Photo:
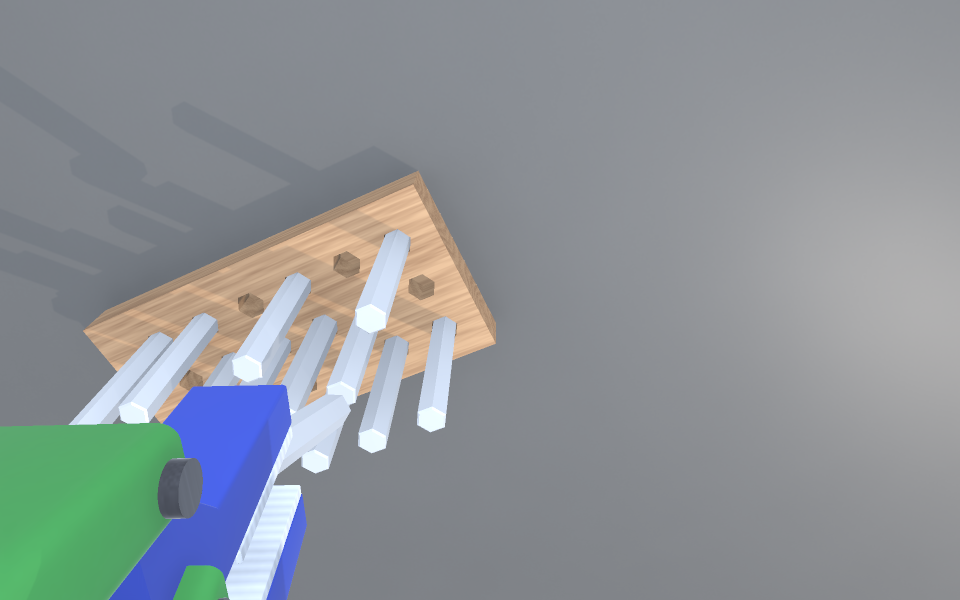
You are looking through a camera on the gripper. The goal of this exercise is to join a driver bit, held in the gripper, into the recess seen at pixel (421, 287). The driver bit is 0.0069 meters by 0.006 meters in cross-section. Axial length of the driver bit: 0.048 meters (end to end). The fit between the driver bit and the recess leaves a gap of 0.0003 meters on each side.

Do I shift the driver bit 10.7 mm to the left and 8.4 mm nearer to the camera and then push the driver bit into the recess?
No. That move goes the wrong way. Tilt the driver bit's rear end 14° to the right and 20° further from the camera, pivoting on its leading end. Turn it 24° anticlockwise, as seen from its rear end. Move the driver bit 10.7 mm to the right and 8.4 mm nearer to the camera. Then guide it straight in.
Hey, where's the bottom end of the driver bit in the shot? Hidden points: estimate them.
[334, 409]
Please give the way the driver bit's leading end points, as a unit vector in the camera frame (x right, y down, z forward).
[0.13, -0.08, 0.99]
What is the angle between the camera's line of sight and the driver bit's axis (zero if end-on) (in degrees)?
25°
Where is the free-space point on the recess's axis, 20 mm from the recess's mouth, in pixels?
[412, 325]
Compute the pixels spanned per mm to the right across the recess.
3.9
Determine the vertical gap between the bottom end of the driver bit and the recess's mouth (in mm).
45.5 mm
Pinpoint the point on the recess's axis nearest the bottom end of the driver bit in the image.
[397, 390]
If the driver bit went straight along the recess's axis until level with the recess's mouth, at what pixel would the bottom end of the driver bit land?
[373, 302]
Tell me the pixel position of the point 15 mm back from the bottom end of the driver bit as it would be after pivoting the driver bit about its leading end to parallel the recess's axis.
[316, 460]
